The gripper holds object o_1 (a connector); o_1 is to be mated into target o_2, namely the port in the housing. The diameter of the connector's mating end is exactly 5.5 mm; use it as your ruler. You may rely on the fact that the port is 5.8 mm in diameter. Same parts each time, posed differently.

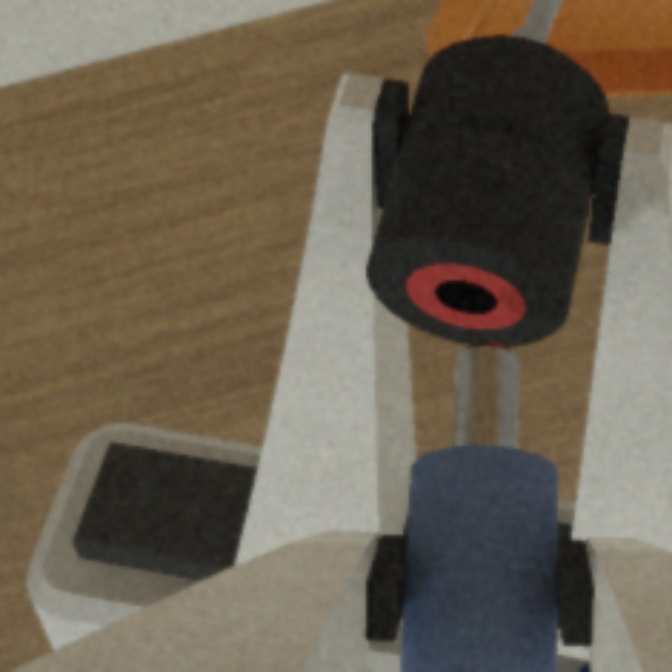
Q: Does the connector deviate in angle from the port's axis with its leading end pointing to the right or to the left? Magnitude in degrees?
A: 11 degrees left

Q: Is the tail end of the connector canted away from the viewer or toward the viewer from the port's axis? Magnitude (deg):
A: 3 degrees away
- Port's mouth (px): (465, 297)
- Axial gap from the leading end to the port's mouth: 5 mm

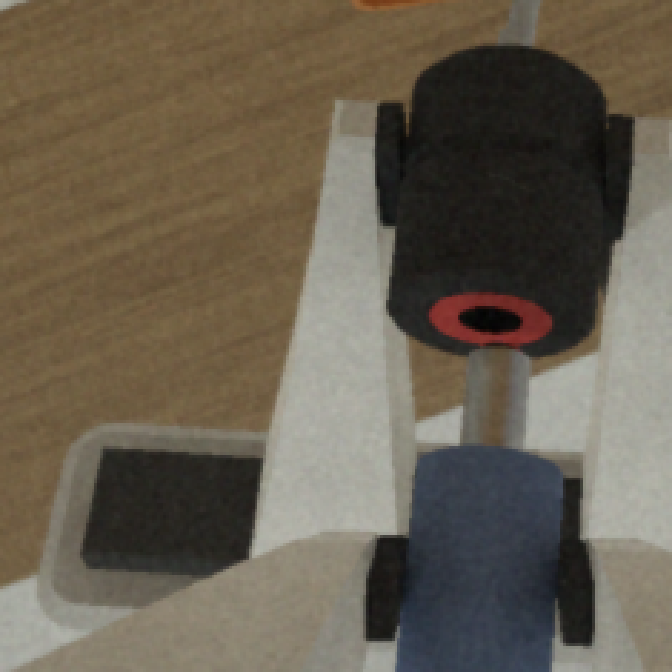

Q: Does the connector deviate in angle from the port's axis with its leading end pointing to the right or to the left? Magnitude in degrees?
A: 0 degrees

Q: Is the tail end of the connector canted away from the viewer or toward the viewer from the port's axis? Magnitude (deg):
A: 0 degrees
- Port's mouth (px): (490, 319)
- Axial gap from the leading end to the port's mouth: 3 mm

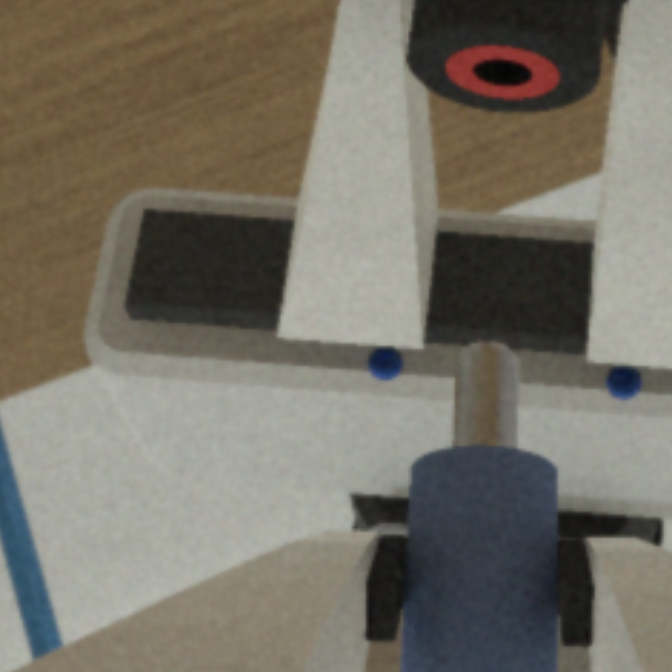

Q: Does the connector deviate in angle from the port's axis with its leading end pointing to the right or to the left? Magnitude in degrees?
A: 4 degrees left

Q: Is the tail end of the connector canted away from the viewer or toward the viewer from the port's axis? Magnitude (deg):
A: 7 degrees toward
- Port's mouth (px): (502, 72)
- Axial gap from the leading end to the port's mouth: 28 mm

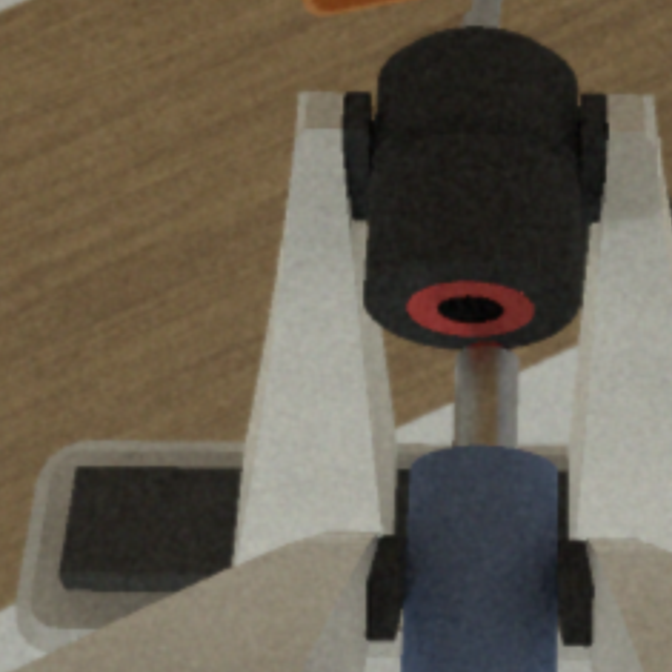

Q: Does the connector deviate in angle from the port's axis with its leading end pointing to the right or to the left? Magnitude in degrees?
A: 0 degrees

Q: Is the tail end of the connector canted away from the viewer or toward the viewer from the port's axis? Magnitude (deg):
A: 0 degrees
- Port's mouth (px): (470, 309)
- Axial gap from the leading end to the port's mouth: 2 mm

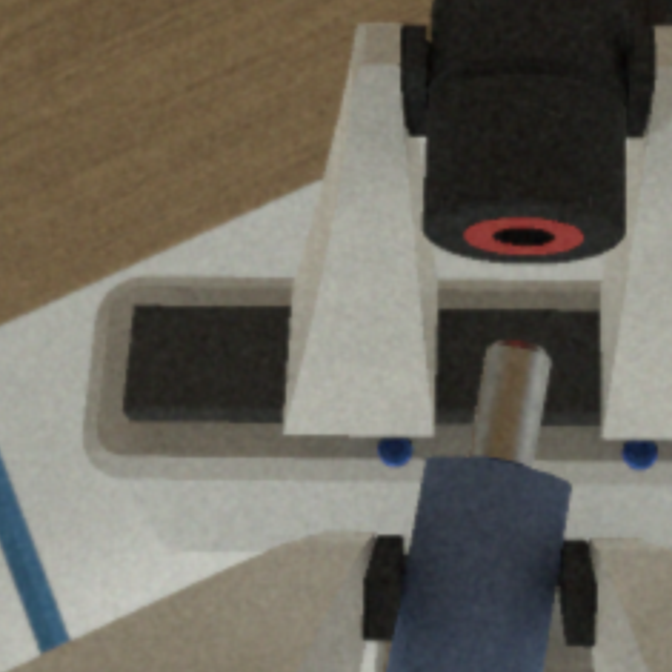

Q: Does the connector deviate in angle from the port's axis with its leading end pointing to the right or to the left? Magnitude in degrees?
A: 8 degrees right

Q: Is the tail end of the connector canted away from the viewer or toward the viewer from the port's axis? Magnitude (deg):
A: 0 degrees
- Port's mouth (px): (523, 236)
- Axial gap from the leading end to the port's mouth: 11 mm
